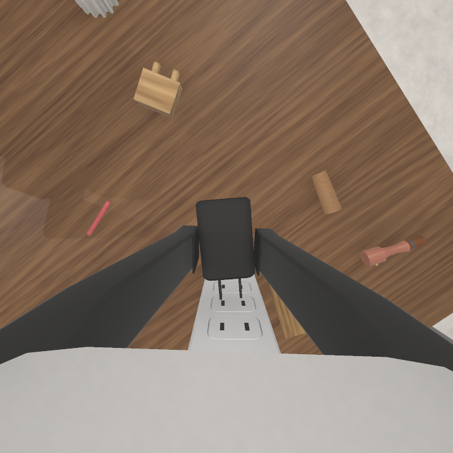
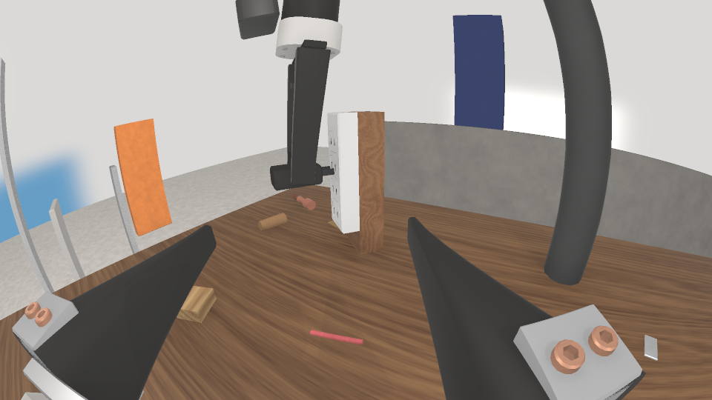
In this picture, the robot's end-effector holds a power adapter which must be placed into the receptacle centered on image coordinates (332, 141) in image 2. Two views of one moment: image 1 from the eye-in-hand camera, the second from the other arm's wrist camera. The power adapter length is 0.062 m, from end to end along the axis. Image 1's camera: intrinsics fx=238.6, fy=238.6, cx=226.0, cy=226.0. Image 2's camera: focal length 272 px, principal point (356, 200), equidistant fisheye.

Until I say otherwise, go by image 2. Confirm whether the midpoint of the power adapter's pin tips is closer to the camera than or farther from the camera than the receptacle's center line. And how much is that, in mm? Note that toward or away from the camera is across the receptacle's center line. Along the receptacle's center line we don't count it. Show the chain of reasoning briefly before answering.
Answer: Image 2: leading end at (331, 170), receptacle at (332, 141)
Image 1: leading end at (230, 297), receptacle at (234, 326)
Let g be the gap along the axis, d the offset away from image 2's camera, and s the offset downward in image 2
s ≈ 29.1 mm
In image 2 it looks 2.9 mm out along the axis: 0.97 g + 0.26 d - 0.01 s = 2.9
In image 1 it looks -2.5 mm across the axis (right is positive): 0.97 d - 0.23 s = -2.5
Solving: g = 2.1 mm, d = 4.3 mm
So: Farther, 4.3 mm
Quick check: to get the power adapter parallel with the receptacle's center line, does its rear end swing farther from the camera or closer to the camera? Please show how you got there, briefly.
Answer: If it were straight, the power adapter would be seen about 76° from end-on
It's seen about 71° from end-on
Its rear end leans 76 - 71 = 5° closer to the camera, so its leading end points farther from the camera
So: Farther
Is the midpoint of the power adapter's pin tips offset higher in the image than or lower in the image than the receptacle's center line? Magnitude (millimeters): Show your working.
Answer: Leading end at (331, 170), receptacle at (332, 141)
Gap along the axis ≈ 2.3 mm
Pushed straight in, it lands at (334, 169)
Its miss has a component of 28.3 px down in the image
Scale that way ≈ 0.97 px/mm
Offset = 28.3 / 0.97 = 29.2 mm
So: Lower, 29.2 mm
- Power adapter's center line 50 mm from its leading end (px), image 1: (224, 219)
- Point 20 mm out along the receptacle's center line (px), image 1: (235, 289)
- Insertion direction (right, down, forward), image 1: [-0.01, 0.99, 0.15]
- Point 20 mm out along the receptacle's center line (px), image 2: (313, 143)
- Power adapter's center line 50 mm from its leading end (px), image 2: (284, 176)
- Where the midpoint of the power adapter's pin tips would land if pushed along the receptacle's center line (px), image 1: (230, 300)
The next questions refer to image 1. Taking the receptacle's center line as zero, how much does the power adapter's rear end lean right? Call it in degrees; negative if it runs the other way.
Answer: -5
